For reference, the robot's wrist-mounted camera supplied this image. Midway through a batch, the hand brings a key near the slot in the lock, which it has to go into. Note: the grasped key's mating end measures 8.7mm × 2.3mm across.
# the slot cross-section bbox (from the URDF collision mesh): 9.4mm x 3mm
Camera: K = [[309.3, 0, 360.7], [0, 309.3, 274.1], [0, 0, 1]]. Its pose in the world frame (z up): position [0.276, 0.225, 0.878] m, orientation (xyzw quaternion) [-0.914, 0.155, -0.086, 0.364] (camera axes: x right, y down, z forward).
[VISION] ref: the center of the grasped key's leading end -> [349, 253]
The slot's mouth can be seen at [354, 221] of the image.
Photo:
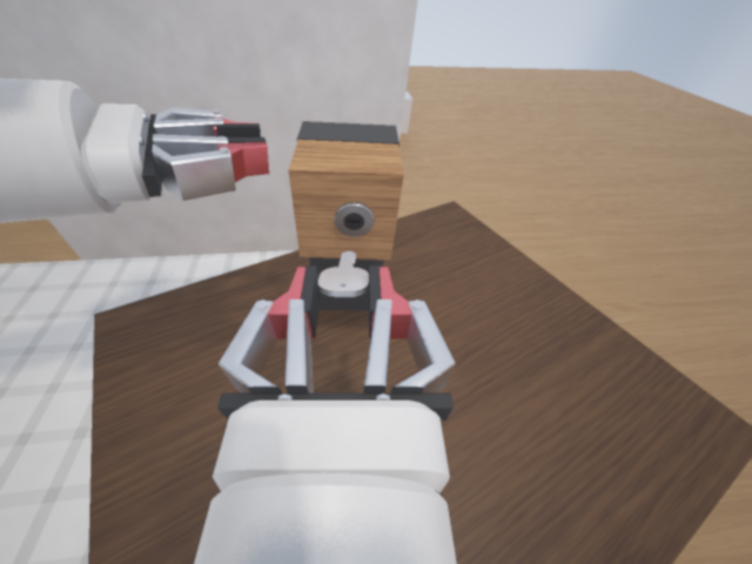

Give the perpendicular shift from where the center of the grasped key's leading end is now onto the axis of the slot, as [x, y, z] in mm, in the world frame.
[2.3, -0.8, 4.5]
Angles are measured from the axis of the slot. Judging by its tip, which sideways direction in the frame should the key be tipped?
Left
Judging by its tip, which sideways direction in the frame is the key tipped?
Right
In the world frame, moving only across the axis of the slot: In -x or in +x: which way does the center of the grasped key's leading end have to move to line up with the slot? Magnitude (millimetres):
+x, 2.3 mm
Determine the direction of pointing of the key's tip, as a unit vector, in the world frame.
[0.39, 0.87, -0.31]
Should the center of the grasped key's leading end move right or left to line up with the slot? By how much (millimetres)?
Right, 2.4 mm
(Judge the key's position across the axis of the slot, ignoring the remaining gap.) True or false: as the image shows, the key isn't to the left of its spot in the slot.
False
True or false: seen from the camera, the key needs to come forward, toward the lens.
True
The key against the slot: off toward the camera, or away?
away
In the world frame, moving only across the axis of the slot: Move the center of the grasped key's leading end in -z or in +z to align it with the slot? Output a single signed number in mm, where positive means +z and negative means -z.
4.5
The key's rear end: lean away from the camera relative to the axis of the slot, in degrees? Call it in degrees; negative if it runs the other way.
-18
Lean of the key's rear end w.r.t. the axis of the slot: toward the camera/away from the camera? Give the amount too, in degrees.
Toward, 18°
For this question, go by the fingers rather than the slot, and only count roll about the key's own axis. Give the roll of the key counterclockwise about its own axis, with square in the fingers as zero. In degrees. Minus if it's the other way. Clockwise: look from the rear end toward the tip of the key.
0
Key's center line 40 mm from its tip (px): [343, 283]
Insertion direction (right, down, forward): [0.00, -0.72, 0.69]
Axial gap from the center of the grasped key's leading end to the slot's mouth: 27.6 mm
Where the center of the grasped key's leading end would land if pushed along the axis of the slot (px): [350, 226]
